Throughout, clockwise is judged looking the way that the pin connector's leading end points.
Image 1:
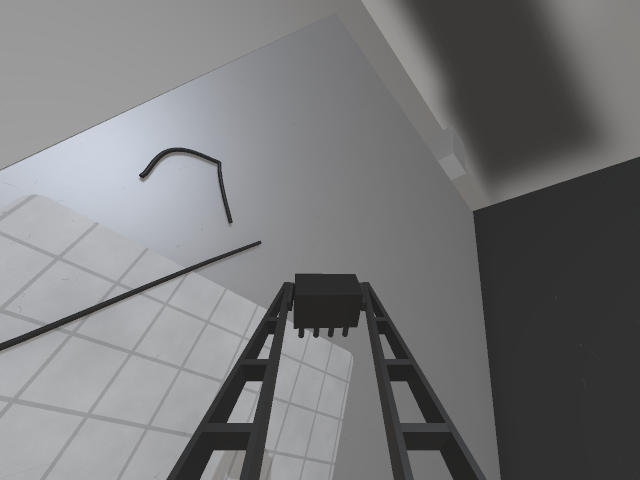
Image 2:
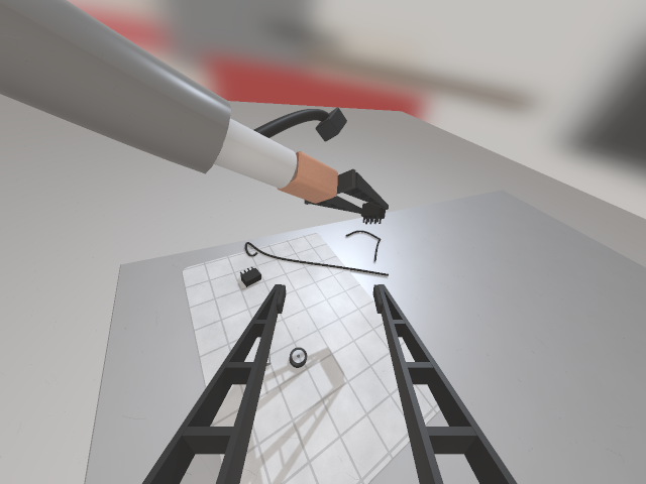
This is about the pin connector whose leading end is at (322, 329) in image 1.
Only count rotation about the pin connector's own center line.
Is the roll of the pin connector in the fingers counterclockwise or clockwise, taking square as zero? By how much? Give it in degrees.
counterclockwise, 7°
